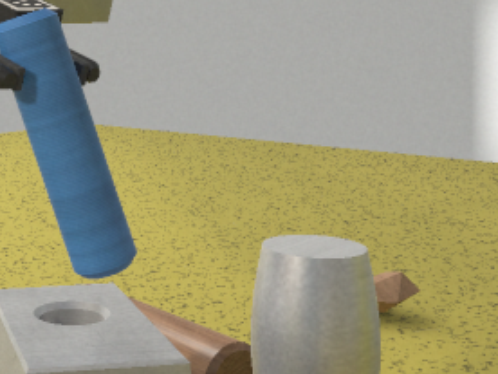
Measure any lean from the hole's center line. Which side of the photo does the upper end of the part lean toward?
The left.

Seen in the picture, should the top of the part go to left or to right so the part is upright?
right

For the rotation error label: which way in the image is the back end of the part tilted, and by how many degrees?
Left, 17°

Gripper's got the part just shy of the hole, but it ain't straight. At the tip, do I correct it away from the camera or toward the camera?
Toward

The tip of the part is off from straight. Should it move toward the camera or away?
toward

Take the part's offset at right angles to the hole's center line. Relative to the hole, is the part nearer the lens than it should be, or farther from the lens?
Nearer

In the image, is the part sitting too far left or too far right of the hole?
Right

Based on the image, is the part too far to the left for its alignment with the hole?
No

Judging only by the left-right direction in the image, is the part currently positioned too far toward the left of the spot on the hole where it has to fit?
No
